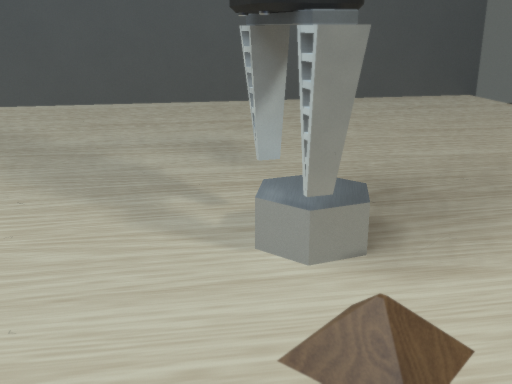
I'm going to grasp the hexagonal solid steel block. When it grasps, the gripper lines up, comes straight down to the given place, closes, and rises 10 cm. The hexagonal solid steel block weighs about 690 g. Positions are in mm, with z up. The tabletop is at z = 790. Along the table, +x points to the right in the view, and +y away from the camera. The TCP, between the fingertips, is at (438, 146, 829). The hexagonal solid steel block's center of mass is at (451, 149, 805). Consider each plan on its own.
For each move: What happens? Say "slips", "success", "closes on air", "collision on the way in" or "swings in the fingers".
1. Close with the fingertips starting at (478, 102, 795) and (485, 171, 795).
slips
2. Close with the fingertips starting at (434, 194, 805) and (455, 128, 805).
collision on the way in
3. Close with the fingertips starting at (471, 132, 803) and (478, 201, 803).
collision on the way in
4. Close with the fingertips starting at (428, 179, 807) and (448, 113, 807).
success
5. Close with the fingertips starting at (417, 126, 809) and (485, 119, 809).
slips
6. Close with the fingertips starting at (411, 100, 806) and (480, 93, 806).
closes on air
